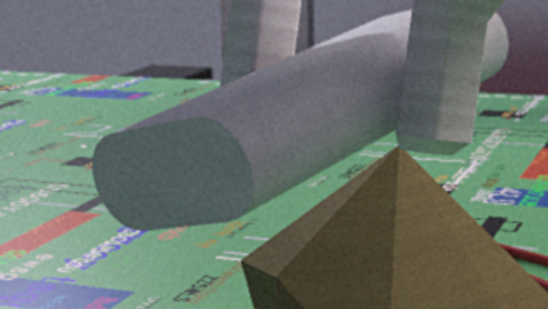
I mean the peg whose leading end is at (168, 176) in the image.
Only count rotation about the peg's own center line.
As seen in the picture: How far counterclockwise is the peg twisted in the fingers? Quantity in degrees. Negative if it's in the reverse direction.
14

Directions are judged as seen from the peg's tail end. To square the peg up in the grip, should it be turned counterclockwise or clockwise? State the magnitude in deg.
14° counterclockwise
